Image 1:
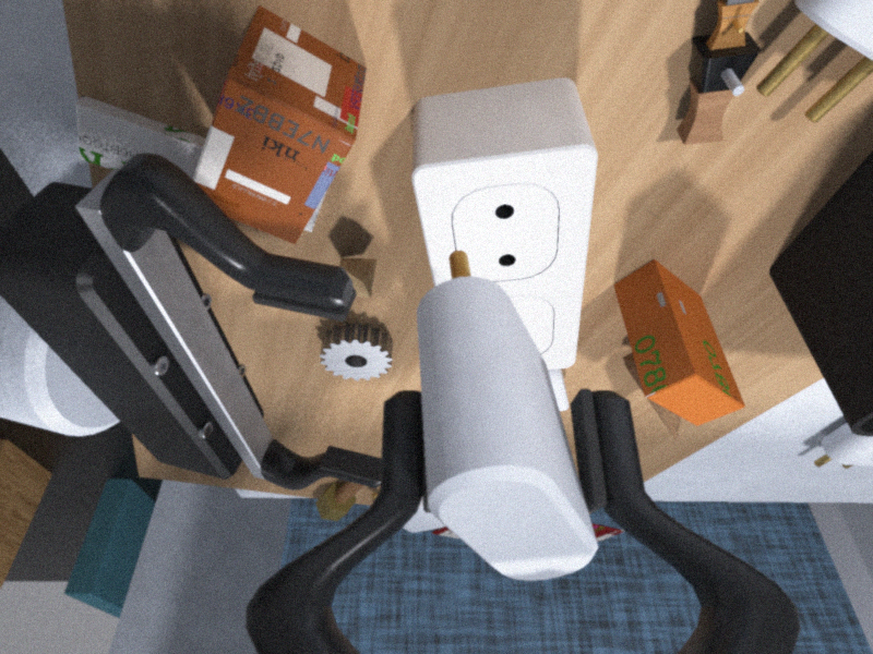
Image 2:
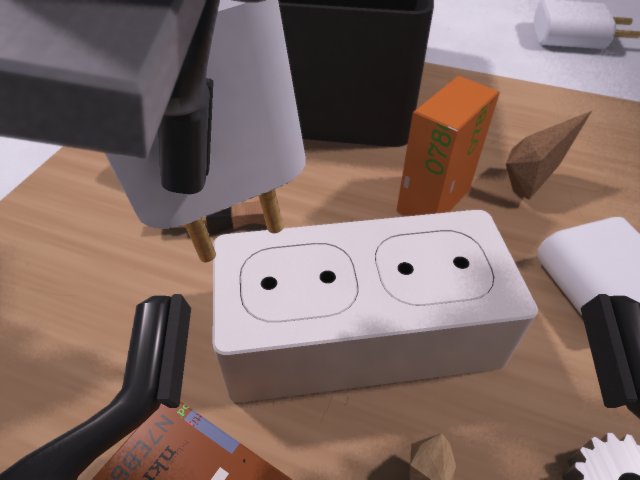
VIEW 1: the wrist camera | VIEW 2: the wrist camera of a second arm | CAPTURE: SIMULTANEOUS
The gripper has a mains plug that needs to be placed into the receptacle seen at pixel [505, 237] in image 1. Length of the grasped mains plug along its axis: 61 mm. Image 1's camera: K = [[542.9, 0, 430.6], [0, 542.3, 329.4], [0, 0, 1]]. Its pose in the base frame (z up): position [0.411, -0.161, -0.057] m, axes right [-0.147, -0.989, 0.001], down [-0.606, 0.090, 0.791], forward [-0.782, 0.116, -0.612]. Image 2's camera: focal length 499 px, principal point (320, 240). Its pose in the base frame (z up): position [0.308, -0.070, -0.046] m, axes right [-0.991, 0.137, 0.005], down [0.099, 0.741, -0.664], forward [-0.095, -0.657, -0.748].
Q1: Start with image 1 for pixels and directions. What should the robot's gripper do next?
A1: Tilt the mains plug's back end 5° left and 7° away from the camera, pivoting on its tip. Roll it 18° clockwise, as seen from its back end. Shift the mains plug 9.1 mm right and 14.9 mm away from the camera. Then push it straight in.
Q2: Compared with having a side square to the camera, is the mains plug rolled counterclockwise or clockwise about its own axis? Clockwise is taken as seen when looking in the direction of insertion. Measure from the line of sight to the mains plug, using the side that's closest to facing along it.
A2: counterclockwise
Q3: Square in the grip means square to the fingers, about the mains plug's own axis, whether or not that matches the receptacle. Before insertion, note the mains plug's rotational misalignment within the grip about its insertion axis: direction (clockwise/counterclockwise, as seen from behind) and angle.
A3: Counterclockwise, 27°
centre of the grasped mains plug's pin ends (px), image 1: (475, 284)
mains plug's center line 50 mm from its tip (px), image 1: (509, 474)
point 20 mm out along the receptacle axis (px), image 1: (512, 288)
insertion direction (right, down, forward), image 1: [0.00, -0.79, 0.61]
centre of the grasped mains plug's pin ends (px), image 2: (242, 242)
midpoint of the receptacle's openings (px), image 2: (298, 280)
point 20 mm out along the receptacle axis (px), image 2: (296, 238)
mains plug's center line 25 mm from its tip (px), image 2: (217, 165)
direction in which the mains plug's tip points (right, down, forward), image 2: [0.12, 0.70, 0.70]
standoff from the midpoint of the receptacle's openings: 30.7 mm
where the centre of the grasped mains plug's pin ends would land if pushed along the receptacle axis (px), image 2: (253, 309)
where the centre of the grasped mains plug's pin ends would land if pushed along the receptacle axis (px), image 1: (469, 200)
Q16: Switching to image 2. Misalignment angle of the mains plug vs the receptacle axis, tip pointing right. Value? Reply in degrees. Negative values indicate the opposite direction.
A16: 7
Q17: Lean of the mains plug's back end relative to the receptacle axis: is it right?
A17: no
